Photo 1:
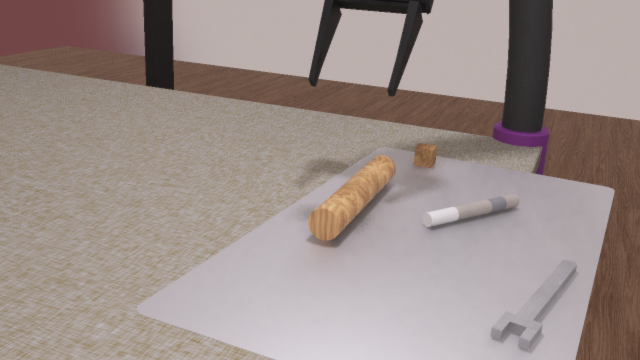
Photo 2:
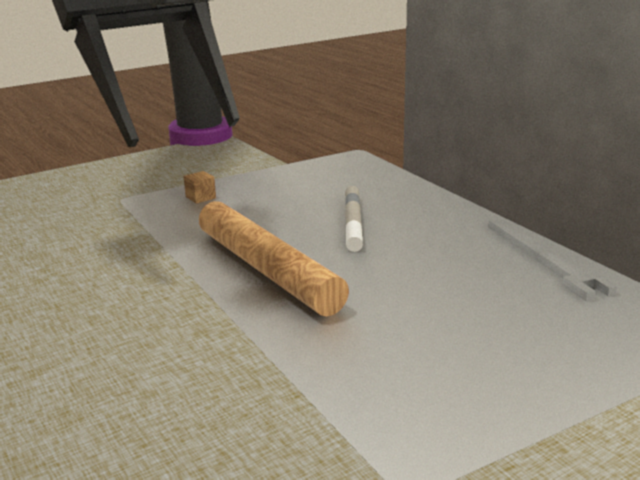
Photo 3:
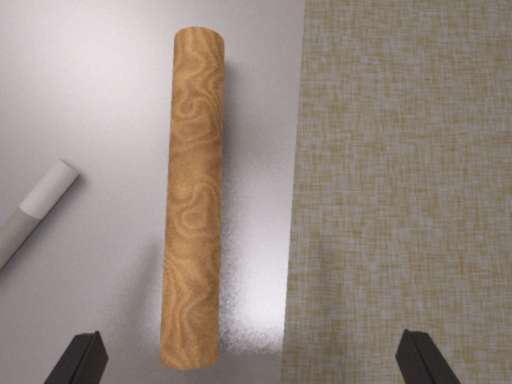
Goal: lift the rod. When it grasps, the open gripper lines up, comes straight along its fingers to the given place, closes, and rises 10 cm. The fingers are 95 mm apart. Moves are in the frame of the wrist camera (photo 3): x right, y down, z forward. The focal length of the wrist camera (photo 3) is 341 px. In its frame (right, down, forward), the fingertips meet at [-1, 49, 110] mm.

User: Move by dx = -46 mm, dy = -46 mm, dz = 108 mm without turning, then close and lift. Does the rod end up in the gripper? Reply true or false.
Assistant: true
